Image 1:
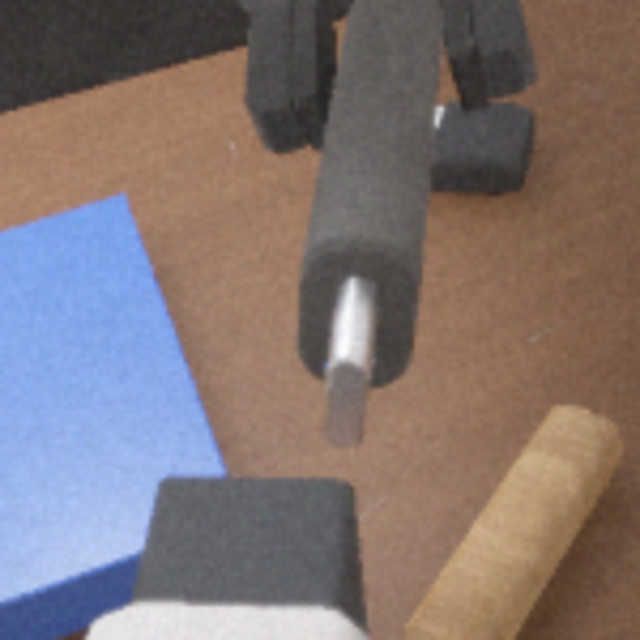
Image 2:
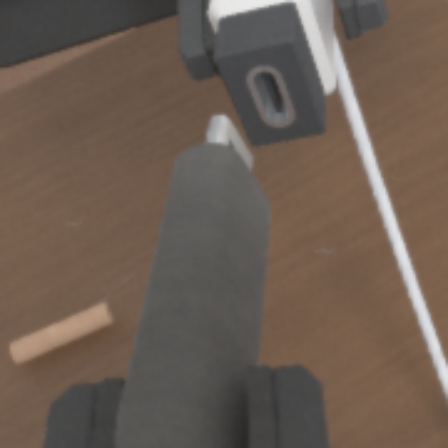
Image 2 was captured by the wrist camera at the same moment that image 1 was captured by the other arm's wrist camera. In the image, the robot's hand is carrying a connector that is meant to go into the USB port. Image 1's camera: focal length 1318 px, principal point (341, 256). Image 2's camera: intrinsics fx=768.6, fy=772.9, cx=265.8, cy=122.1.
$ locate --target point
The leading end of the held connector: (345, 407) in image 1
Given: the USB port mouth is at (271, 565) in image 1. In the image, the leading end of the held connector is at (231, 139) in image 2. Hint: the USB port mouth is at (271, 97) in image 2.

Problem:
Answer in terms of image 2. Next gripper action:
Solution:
Twist the connector 7° clockwise, as seen from its tail end. Move the connector 4.3 mm to the right and 1.2 mm further from the camera. Then push it straight in.
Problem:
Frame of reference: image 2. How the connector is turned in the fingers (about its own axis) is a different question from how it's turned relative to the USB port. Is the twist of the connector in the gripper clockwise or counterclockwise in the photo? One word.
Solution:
counterclockwise
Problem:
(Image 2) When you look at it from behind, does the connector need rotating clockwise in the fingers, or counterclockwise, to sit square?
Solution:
clockwise
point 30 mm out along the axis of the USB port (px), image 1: (321, 219)
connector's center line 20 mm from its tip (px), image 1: (374, 191)
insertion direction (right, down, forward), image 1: [-0.08, 0.66, -0.75]
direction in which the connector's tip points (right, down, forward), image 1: [-0.10, 0.67, -0.73]
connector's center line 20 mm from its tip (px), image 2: (209, 284)
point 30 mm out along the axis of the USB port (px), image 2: (259, 302)
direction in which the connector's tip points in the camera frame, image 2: [0.07, -0.67, 0.74]
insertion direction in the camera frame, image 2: [0.04, -0.68, 0.74]
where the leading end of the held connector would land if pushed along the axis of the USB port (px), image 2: (237, 87)
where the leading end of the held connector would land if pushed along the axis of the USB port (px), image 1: (331, 537)
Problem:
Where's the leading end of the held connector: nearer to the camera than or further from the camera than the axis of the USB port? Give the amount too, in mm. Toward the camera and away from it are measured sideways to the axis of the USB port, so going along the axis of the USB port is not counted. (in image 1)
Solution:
3.3 mm nearer
